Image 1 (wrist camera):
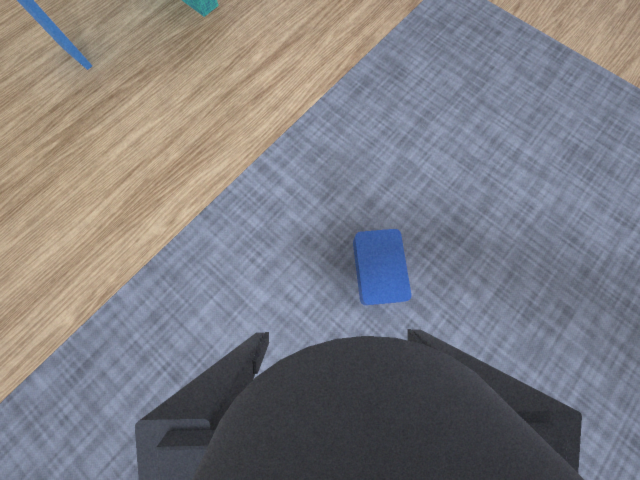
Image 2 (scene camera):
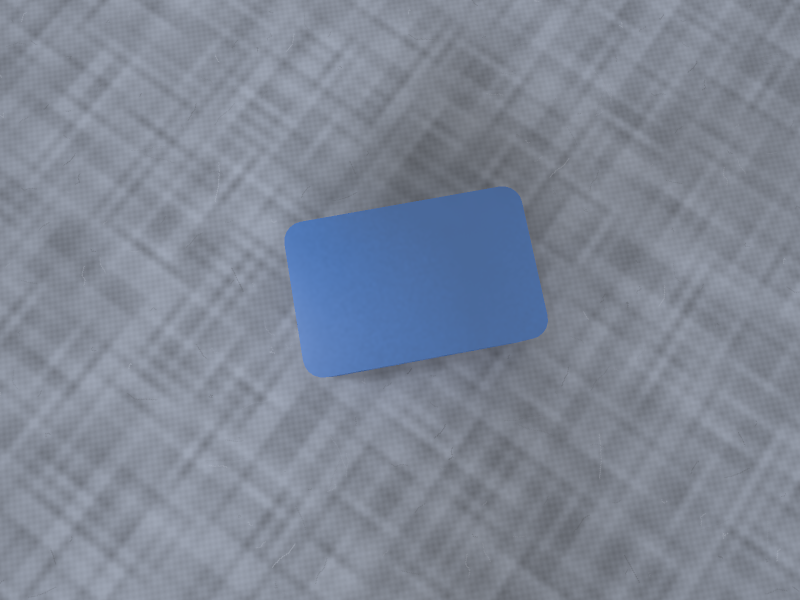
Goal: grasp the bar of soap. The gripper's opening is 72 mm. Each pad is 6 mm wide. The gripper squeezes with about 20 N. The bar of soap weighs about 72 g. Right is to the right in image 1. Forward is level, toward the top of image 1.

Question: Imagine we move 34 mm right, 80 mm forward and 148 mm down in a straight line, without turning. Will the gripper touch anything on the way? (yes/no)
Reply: yes
